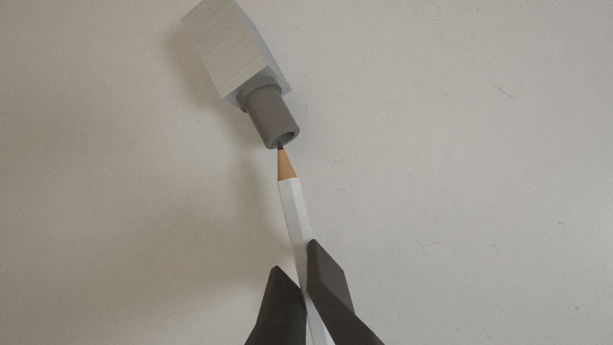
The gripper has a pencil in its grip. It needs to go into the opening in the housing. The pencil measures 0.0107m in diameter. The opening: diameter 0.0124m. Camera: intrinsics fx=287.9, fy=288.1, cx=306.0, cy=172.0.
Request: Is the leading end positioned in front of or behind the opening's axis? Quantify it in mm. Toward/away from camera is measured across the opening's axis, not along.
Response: 7.6 mm in front

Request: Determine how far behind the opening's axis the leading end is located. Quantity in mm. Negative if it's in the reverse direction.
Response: -7.6

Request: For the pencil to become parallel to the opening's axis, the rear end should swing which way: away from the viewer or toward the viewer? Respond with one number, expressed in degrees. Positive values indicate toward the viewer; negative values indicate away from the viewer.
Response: 5

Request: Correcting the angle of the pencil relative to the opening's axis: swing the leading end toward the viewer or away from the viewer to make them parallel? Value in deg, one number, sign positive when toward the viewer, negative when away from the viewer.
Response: -5

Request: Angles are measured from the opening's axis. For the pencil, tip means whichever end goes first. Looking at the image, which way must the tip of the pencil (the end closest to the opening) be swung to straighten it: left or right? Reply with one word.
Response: left

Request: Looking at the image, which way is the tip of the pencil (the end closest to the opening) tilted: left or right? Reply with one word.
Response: right
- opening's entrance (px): [283, 139]
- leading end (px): [278, 140]
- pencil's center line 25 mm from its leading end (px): [290, 194]
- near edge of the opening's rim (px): [281, 135]
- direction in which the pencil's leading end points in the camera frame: [-0.23, -0.97, 0.13]
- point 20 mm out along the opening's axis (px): [303, 174]
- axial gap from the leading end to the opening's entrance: 2.3 mm
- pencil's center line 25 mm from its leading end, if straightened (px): [304, 188]
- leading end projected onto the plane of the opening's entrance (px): [276, 136]
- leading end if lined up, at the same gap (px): [285, 143]
